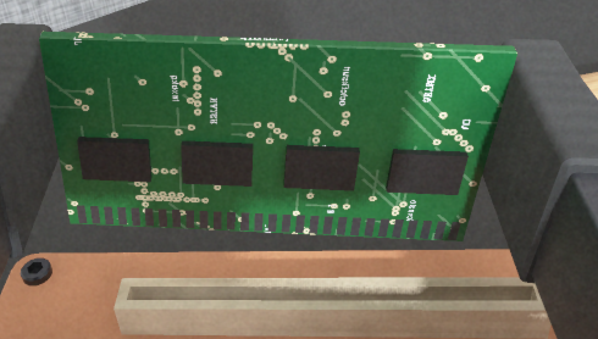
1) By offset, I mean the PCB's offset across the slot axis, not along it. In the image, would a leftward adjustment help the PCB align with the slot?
No
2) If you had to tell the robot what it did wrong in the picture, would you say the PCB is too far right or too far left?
I'd say it's too far left.
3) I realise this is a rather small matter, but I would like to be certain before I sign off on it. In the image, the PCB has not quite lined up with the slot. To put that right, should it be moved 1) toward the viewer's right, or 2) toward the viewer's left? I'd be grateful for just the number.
1
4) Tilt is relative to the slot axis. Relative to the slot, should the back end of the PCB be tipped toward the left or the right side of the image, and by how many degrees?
Toward the left side, 7 degrees
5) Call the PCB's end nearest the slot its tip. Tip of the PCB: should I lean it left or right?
Right.
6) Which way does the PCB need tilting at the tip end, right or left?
Right
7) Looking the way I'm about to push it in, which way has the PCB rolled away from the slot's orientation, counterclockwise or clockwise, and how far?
Counterclockwise, 2°.
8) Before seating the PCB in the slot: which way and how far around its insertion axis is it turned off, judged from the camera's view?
counterclockwise 2°
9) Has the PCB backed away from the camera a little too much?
Yes
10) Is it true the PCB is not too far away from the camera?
No
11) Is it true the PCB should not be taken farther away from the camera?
Yes
